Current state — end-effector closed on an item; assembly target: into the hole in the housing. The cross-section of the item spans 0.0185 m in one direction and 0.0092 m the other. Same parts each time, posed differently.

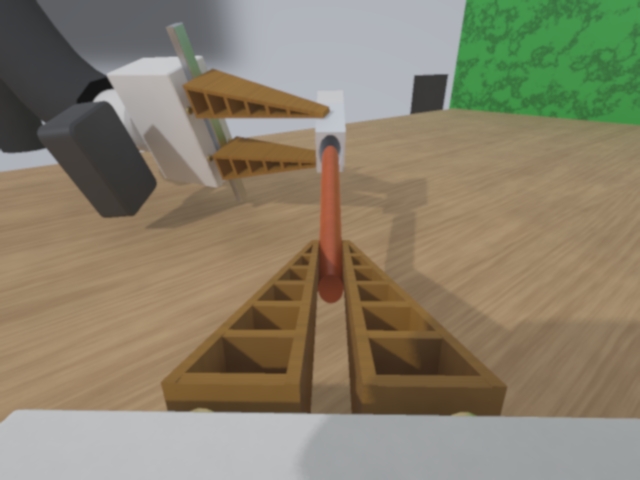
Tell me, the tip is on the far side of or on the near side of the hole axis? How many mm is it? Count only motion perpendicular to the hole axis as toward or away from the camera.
0.0 mm
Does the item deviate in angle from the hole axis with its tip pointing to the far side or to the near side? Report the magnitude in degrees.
0°
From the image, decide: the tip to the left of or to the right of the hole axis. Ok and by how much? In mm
0.0 mm
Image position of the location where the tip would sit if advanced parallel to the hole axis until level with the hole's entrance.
[330, 153]
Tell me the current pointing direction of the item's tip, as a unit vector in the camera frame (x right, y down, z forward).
[0.02, -0.74, 0.68]

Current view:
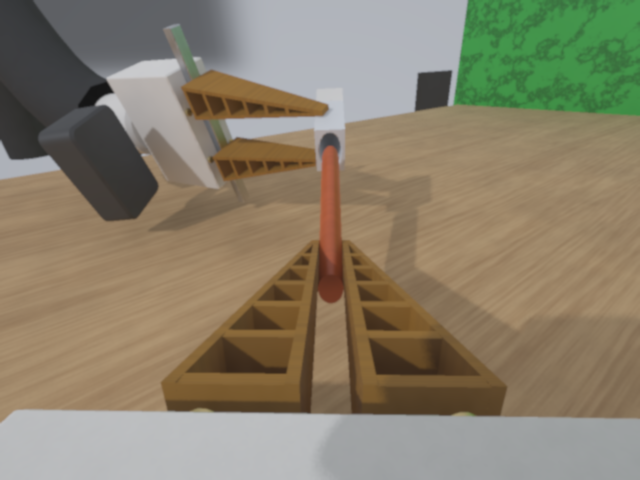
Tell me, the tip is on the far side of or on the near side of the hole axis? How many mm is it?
far side, 2.0 mm
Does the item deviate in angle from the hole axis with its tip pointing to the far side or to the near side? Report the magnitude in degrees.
0°
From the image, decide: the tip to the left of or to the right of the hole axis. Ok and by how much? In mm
right, 0.1 mm
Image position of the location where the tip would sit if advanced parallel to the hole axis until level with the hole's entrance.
[330, 154]
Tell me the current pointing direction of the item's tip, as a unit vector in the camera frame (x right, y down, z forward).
[0.02, -0.74, 0.68]

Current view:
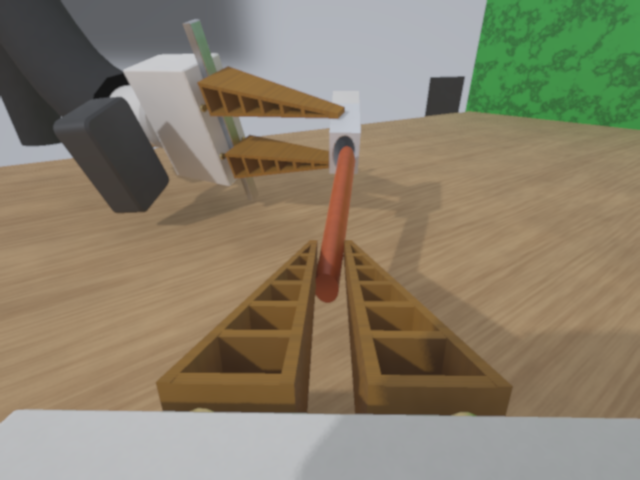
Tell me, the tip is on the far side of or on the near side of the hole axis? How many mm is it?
far side, 1.7 mm
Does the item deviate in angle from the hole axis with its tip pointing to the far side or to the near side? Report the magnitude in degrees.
0°
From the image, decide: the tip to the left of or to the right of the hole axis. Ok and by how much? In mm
right, 1.3 mm
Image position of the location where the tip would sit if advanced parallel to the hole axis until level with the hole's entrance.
[346, 157]
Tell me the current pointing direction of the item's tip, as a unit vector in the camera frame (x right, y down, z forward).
[0.15, -0.73, 0.67]

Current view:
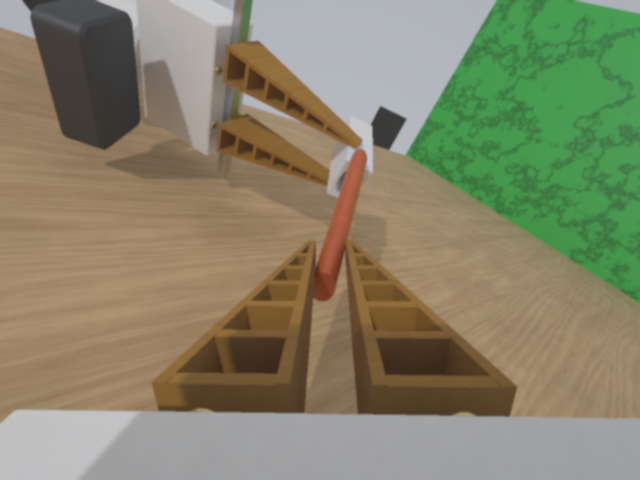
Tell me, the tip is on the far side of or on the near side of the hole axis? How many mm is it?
near side, 13.6 mm
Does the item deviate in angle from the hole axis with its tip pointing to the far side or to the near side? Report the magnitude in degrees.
0°
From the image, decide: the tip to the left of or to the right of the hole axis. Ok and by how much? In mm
right, 4.3 mm
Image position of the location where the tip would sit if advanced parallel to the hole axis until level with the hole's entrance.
[357, 162]
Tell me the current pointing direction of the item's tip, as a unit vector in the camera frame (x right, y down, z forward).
[0.23, -0.71, 0.66]

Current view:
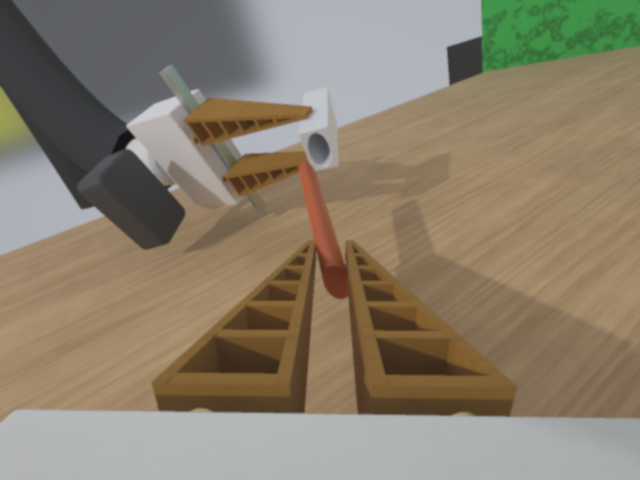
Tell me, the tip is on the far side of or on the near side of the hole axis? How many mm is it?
far side, 8.3 mm
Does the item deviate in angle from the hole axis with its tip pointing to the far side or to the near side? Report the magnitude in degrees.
far side, 9°
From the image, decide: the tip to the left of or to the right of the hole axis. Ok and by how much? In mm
left, 5.2 mm
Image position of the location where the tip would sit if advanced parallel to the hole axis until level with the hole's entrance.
[309, 162]
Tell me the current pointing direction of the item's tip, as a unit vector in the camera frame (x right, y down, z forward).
[-0.15, -0.62, 0.77]

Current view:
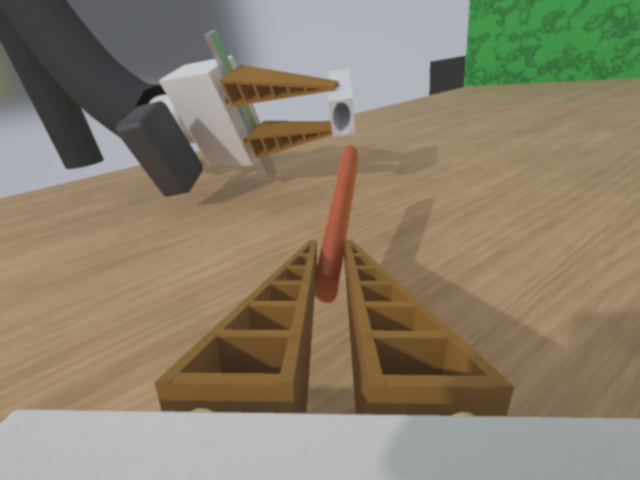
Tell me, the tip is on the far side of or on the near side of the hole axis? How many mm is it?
near side, 6.7 mm
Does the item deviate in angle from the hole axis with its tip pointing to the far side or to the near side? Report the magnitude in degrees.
0°
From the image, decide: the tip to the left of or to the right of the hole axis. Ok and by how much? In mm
right, 2.9 mm
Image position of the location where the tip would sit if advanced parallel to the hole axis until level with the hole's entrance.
[346, 108]
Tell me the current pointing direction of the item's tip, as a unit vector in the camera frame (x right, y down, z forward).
[0.17, -0.74, 0.65]

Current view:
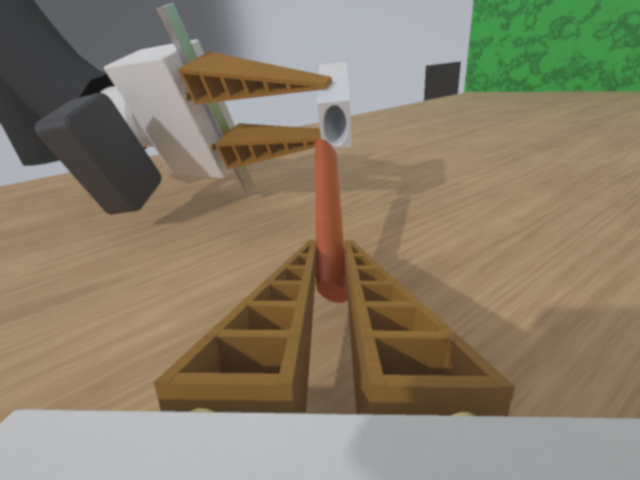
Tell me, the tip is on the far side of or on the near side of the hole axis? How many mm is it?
far side, 10.9 mm
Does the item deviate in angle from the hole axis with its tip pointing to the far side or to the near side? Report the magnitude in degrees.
near side, 5°
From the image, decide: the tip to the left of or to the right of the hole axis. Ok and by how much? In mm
left, 4.6 mm
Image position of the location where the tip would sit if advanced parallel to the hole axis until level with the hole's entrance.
[326, 145]
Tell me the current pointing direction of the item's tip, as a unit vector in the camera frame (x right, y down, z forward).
[-0.02, -0.79, 0.61]

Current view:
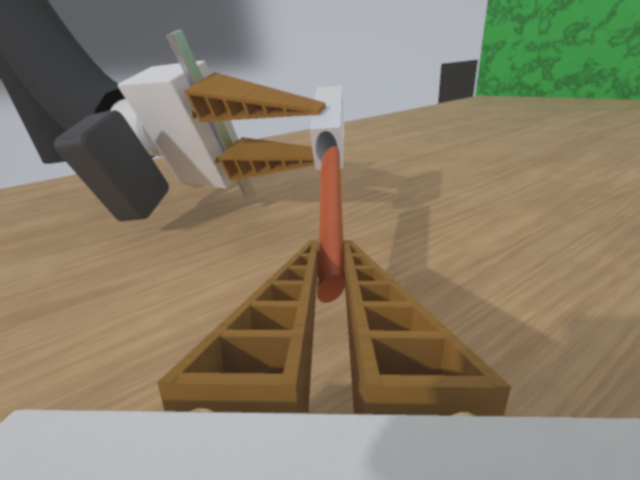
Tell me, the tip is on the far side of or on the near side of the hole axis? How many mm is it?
far side, 2.1 mm
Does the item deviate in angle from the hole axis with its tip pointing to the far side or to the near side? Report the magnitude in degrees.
far side, 1°
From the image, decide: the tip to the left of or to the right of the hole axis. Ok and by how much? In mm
right, 2.3 mm
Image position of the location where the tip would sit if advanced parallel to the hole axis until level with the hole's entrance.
[331, 153]
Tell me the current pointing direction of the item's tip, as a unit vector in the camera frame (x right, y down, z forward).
[0.02, -0.74, 0.68]
